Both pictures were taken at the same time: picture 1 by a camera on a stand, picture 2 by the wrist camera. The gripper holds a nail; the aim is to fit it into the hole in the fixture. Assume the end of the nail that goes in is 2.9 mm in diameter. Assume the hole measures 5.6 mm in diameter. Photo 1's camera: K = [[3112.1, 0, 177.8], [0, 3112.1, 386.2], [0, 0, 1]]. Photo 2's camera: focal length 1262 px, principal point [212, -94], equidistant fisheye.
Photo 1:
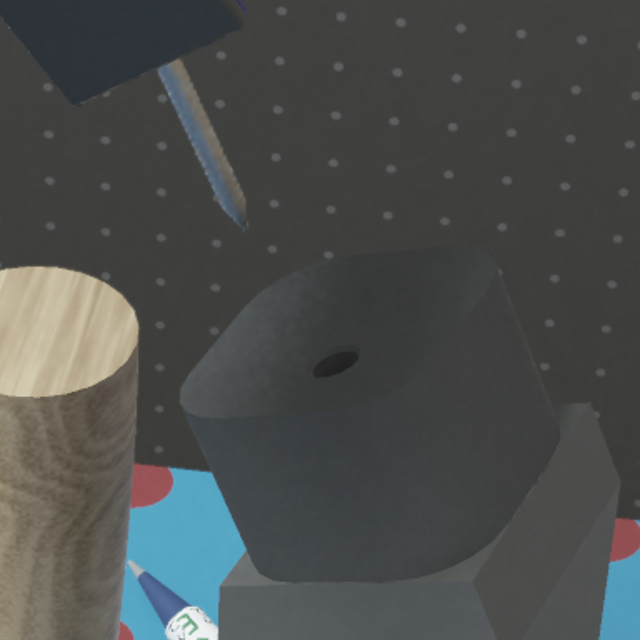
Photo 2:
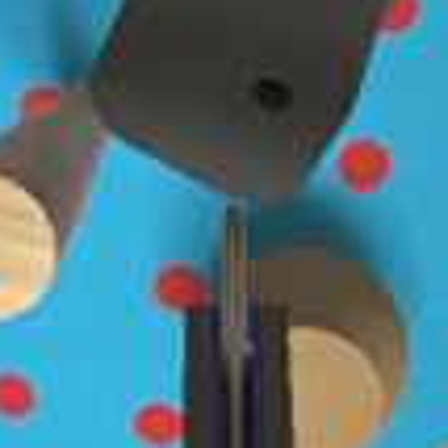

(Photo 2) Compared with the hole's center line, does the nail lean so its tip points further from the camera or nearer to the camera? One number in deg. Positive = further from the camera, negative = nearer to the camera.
7

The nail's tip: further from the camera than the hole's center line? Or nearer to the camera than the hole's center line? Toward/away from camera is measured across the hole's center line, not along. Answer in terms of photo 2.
Further

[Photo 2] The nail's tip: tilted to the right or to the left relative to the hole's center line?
Left

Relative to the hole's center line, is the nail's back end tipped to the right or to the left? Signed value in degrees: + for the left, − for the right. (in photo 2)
-14
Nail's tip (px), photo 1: [246, 229]
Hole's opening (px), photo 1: [333, 361]
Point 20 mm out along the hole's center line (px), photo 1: [271, 213]
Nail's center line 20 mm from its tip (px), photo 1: [185, 99]
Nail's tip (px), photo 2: [231, 201]
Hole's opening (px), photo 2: [270, 97]
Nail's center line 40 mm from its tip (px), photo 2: [236, 436]
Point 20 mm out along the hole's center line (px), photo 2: [233, 186]
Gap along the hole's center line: 19 mm
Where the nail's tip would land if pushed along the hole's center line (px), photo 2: [266, 117]
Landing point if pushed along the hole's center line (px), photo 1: [305, 367]
